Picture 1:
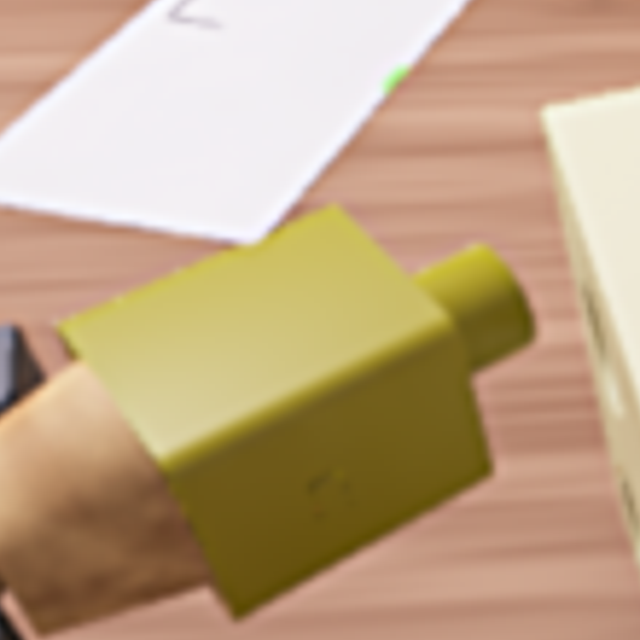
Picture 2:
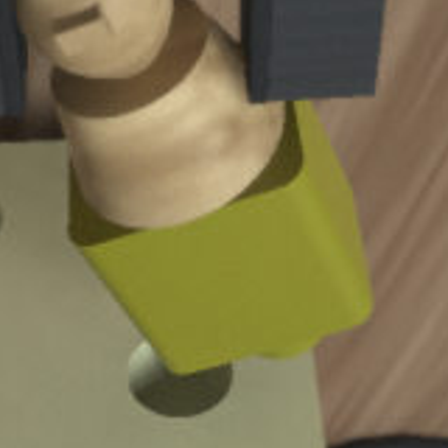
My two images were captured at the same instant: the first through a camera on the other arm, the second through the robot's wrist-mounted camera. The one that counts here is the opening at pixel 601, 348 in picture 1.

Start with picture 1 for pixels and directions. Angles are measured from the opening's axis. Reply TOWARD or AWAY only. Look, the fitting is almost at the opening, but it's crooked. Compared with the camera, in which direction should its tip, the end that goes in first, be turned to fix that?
TOWARD
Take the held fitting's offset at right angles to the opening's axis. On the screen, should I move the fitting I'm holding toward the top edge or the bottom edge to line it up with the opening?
bottom
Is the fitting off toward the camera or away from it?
away
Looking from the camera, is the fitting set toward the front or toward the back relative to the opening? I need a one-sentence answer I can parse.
It is set toward the back.
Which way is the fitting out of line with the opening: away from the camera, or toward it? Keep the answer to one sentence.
It is out of line away from the camera.
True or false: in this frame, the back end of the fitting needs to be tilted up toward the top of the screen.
True
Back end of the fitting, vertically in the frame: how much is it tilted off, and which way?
14°, down
